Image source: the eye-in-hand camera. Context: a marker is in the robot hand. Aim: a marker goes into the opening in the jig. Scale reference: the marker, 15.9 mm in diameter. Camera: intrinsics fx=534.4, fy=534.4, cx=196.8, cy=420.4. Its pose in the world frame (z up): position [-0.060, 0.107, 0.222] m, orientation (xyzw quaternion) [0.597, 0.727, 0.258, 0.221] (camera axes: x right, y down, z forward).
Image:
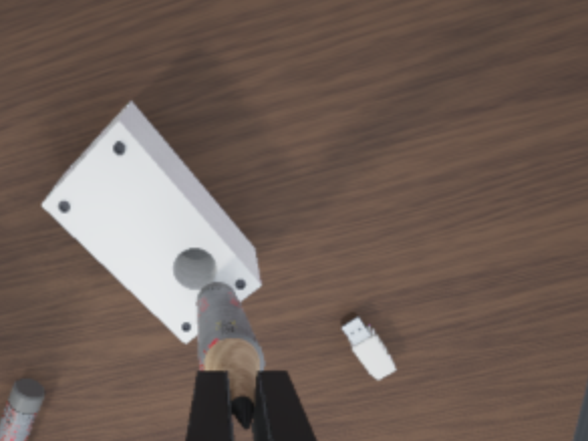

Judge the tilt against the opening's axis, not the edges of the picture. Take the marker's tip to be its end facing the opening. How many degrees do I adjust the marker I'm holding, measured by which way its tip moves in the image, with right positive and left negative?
2°
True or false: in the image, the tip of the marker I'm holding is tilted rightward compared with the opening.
False
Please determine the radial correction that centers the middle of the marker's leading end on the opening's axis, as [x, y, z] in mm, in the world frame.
[-9.6, -10.3, 0.0]
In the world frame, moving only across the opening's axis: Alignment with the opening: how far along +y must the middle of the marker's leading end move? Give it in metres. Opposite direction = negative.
-0.0103
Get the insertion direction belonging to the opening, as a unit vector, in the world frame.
[0.00, 0.00, -1.00]
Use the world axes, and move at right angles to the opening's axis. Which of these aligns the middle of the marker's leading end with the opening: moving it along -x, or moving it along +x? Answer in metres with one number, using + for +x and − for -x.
-0.0096
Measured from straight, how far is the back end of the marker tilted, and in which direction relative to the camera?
16°, toward the camera
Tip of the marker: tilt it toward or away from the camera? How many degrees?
Toward, 16°
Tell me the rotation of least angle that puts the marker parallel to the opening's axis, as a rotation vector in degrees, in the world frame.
[-2, 16, 0]
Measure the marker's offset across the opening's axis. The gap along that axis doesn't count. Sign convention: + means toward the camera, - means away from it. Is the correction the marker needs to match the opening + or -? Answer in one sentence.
The correction is +.
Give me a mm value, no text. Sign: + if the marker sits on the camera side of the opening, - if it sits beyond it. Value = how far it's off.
-11.4
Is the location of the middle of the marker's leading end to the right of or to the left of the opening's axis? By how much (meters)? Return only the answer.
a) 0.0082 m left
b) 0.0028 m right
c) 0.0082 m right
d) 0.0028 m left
c
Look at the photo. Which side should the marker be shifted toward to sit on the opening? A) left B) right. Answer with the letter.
A
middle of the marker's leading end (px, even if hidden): (216, 302)
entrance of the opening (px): (194, 269)
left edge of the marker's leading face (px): (198, 303)
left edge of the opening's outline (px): (172, 269)
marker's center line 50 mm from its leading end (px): (225, 337)
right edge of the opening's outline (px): (217, 269)
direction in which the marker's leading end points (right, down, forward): [-0.01, -0.40, 0.92]
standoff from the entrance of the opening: 0.0042 m
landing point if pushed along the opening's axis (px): (216, 297)
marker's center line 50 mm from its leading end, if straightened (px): (219, 380)
